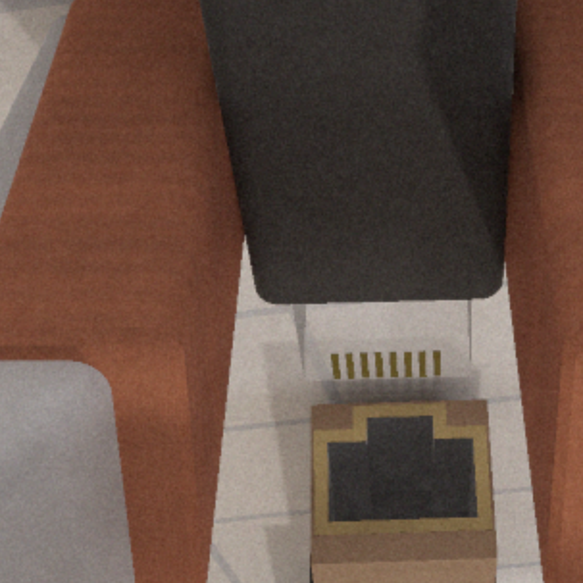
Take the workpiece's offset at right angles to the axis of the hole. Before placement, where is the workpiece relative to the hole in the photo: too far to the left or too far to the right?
It's too far to the left.

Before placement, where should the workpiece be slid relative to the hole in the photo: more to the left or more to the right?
It should be slid more to the right.
